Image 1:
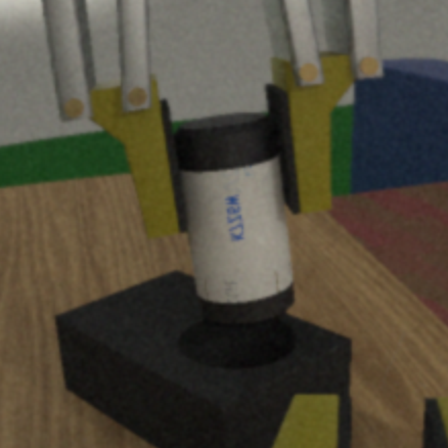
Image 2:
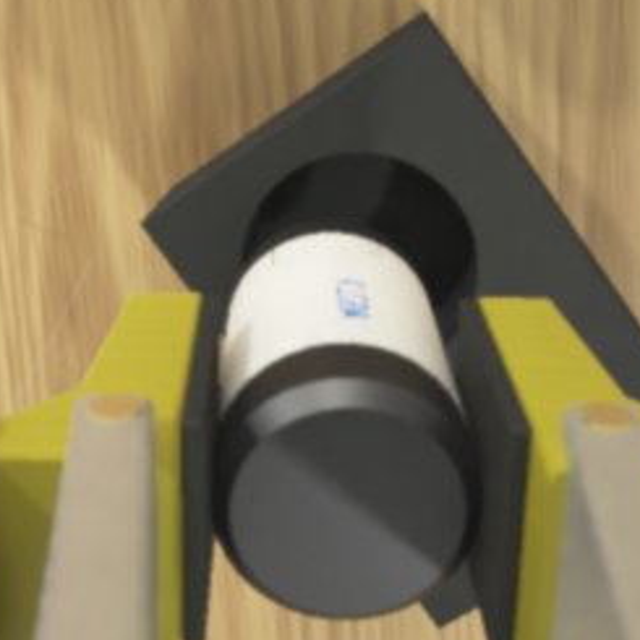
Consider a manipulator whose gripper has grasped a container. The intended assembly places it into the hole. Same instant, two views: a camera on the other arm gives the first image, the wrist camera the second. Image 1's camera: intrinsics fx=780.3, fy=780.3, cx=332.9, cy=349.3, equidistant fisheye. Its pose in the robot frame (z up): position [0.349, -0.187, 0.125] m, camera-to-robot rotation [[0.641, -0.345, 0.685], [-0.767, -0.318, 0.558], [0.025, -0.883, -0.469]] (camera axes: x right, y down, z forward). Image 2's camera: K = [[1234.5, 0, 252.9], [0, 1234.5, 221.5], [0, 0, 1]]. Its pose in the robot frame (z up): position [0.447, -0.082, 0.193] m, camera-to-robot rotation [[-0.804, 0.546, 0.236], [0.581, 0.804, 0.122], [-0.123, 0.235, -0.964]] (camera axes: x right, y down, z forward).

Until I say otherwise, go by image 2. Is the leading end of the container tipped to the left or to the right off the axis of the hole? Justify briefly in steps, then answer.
Leading end at (327, 308)
50 mm back along its center line: (345, 496)
If it were straight, that would be at (294, 463)
The difference has a component of 56.9 px to the right
At about 10.32 px/mm, that's 56.9 / 10.32 = 5.5 mm
Its back end leans asin(5.5 / 50) = 6° that way, so its leading end points to the left
Final answer: Left
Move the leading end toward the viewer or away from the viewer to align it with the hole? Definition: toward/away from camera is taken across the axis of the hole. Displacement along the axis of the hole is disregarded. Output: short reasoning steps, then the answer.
Image 2: leading end at (327, 308), hole at (358, 268)
Image 1: leading end at (248, 310), hole at (237, 339)
Let g be the gap along the axis, d the offset away from image 2's camera, and s the offset to the right in image 2
s ≈ -3.2 mm
In image 2 it looks 5.9 mm out along the axis: 0.27 g + 0.96 d + 0.03 s = 5.9
In image 1 it looks 7.9 mm out along the axis: 0.89 g + 0.46 d + 0.02 s = 7.9
Solving: g = 6.7 mm, d = 4.4 mm
Final answer: Toward
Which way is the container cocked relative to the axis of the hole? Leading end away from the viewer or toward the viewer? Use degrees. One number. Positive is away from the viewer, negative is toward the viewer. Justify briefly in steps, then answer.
If it were straight, the container would be seen about 18° from end-on
It's seen about 22° from end-on
Its back end leans 22 - 18 = 4° away from the viewer, so its leading end points toward the viewer
Final answer: -4
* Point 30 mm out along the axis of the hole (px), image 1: (234, 237)
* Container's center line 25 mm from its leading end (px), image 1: (236, 224)
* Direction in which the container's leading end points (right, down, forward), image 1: [0.09, 0.90, 0.43]
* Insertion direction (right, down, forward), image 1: [-0.03, 0.88, 0.47]
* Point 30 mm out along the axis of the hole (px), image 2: (347, 338)
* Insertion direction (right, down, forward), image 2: [0.12, -0.24, 0.96]
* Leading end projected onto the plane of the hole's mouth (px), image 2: (330, 293)
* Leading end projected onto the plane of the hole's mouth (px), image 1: (249, 332)
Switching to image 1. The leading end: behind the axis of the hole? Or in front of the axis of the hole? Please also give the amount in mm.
Behind, 4.2 mm
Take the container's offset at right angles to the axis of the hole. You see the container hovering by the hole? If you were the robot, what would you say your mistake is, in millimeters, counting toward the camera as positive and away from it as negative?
-4.2 mm
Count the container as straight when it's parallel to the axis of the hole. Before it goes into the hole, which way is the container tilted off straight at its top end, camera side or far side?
Far side
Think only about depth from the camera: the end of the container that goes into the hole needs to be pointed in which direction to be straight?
Away from the camera
